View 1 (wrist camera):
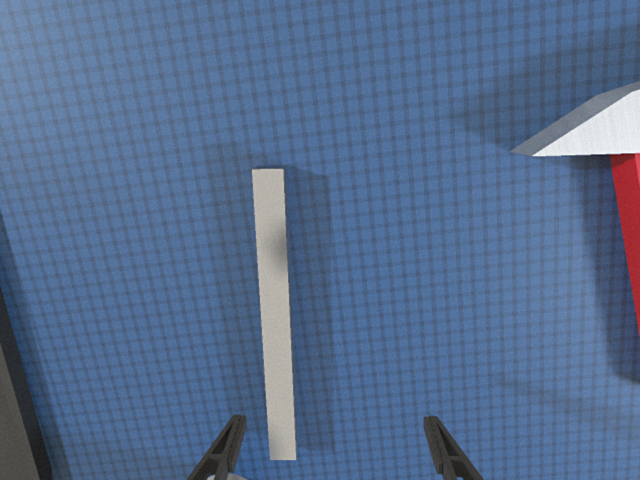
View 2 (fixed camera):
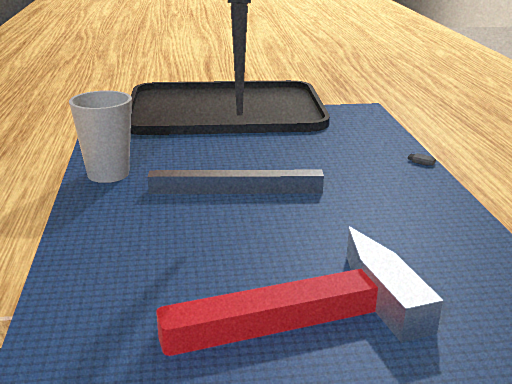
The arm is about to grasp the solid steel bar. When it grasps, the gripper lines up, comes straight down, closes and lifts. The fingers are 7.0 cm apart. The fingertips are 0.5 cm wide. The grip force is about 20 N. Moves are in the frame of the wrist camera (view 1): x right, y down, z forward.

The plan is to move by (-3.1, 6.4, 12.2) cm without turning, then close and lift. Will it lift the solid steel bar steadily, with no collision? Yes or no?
No

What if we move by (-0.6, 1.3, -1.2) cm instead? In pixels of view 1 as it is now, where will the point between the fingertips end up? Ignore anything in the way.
(320, 467)

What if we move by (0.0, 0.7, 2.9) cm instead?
(332, 409)

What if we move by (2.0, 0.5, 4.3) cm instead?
(372, 397)

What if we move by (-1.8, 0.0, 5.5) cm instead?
(295, 378)

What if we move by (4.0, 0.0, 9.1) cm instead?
(396, 360)

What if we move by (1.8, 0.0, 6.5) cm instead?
(363, 372)

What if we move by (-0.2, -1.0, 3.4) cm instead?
(328, 371)
